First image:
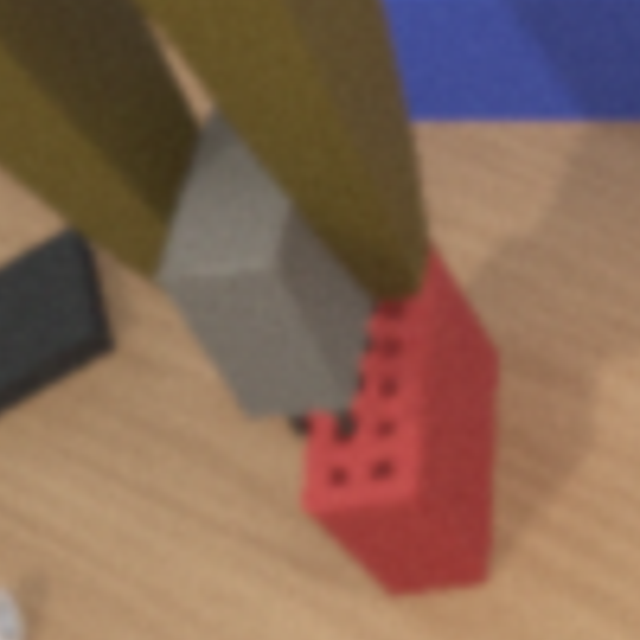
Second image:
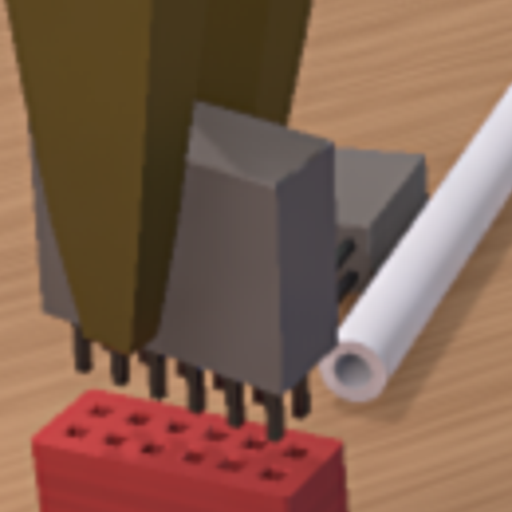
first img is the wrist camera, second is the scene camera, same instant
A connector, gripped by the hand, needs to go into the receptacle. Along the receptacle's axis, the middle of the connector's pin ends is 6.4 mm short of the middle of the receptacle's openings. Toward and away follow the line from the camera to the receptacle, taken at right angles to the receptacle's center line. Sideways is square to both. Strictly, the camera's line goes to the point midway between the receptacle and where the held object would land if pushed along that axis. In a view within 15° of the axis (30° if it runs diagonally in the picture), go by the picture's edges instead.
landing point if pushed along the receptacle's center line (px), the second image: (196, 443)
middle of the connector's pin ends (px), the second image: (190, 392)
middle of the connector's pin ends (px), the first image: (348, 332)
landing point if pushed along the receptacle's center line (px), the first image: (368, 358)
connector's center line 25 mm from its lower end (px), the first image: (278, 193)
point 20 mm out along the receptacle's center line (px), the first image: (301, 285)
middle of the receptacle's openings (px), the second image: (184, 440)
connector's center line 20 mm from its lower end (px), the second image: (183, 236)
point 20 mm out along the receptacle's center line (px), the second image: (167, 279)

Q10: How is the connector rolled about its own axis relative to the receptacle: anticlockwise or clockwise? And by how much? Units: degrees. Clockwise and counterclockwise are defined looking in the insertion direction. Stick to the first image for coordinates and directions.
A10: clockwise, 4°

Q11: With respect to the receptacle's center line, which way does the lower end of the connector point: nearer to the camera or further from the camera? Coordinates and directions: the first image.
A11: nearer

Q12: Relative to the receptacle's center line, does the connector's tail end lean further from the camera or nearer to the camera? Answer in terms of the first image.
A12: further
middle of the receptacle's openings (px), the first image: (366, 370)

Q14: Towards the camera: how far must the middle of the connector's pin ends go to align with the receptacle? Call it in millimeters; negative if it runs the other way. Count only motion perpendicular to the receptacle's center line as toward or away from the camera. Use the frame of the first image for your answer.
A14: 1

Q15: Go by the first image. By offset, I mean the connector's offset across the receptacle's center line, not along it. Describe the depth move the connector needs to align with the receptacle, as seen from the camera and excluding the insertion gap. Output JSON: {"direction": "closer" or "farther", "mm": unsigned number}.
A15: {"direction": "closer", "mm": 1}

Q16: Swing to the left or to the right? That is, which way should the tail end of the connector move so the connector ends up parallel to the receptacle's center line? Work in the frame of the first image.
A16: left

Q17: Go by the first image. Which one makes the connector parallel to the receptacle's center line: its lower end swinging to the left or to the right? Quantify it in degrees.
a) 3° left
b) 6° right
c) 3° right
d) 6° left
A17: b
